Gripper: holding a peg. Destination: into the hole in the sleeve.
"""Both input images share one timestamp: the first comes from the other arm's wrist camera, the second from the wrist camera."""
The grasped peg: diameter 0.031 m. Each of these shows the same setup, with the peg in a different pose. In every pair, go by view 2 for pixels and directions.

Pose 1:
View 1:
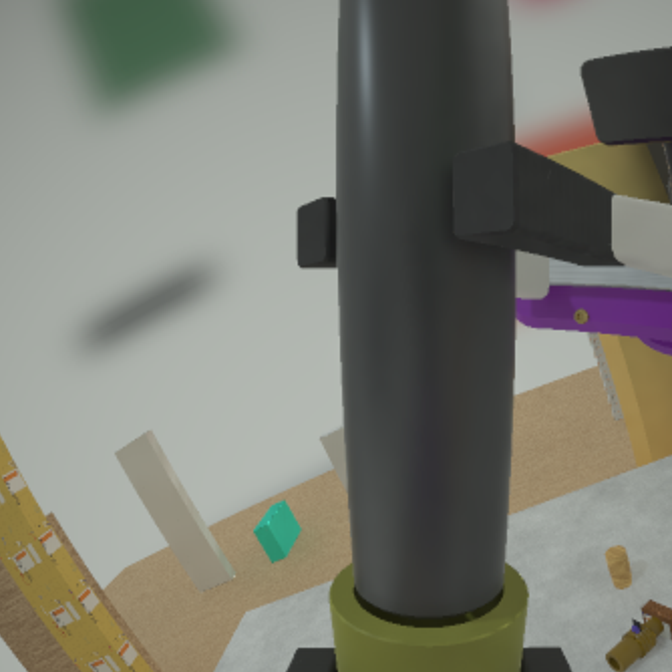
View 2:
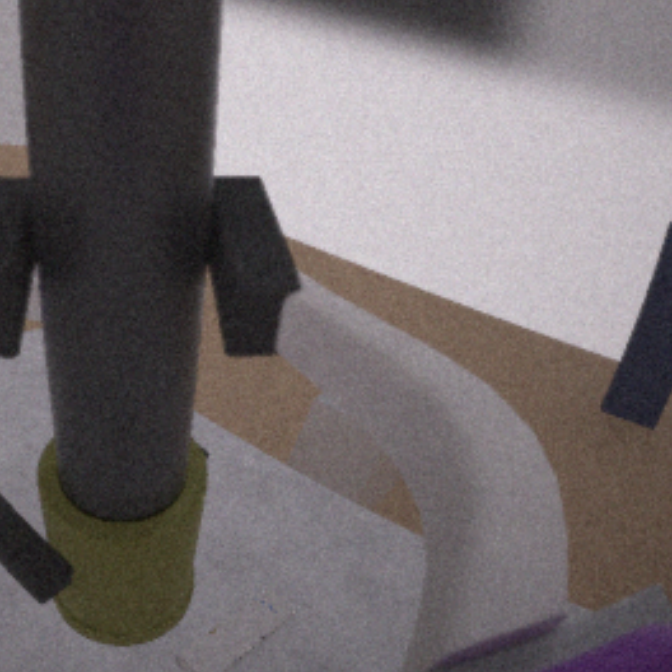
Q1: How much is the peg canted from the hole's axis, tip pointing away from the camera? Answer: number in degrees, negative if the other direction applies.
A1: 0
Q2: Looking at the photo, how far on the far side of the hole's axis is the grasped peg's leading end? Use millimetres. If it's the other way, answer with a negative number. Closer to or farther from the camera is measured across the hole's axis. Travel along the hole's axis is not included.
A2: -0.2

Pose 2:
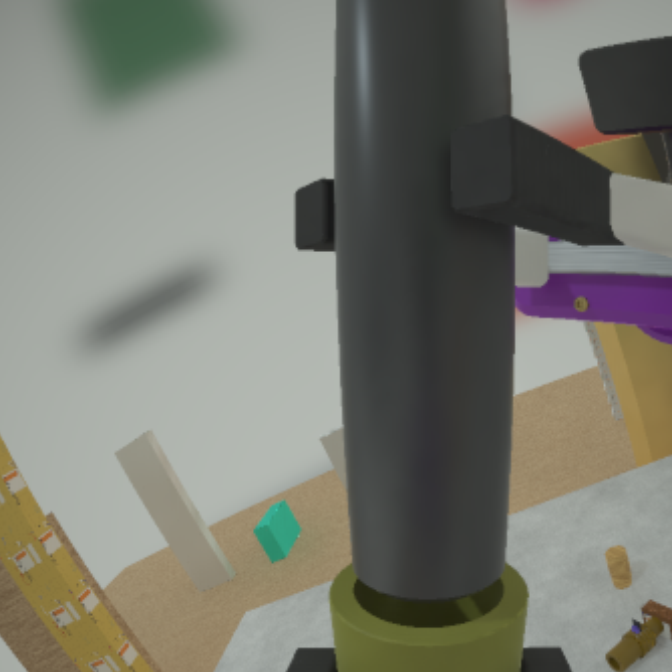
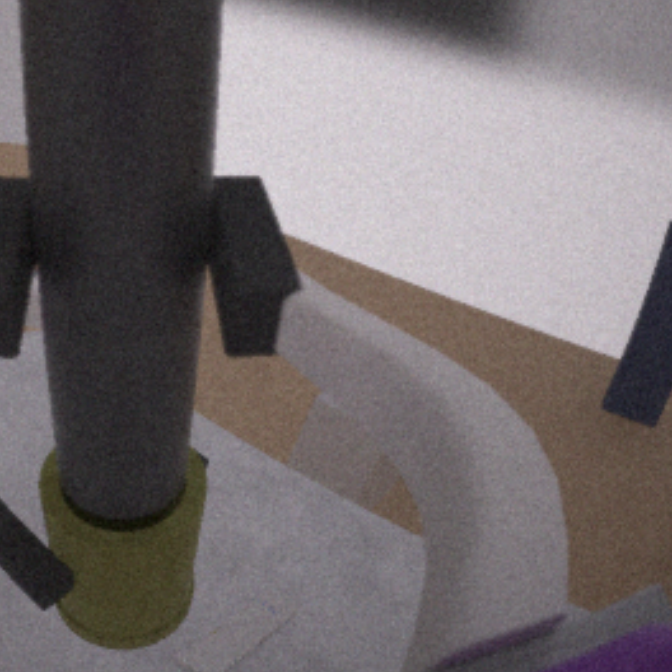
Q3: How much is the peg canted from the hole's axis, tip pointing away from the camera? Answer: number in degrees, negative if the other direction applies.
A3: 0
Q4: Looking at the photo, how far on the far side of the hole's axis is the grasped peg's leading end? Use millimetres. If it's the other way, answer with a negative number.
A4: 0.1

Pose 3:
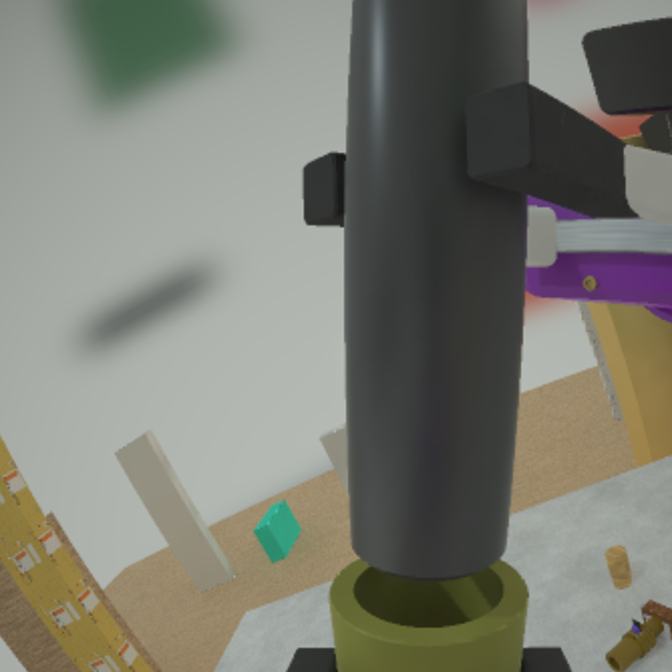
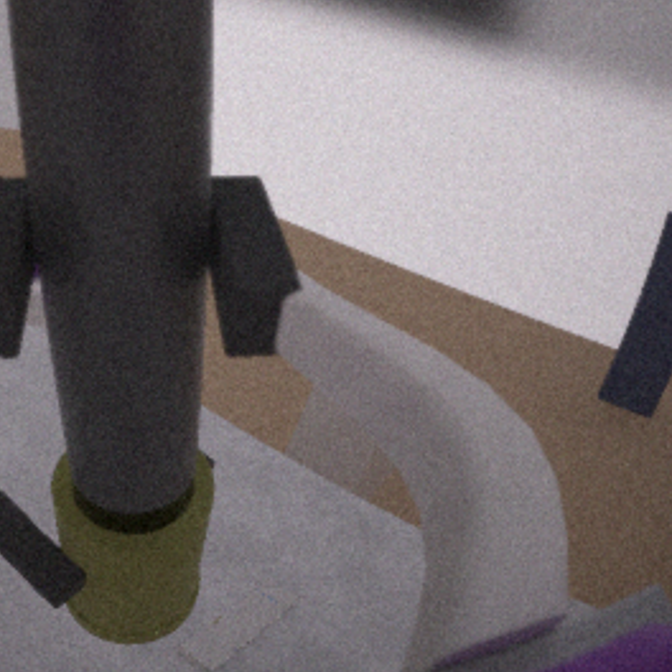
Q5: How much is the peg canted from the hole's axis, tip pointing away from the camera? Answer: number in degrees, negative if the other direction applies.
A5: 0
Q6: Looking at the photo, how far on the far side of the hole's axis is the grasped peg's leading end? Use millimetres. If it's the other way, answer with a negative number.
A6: 0.1
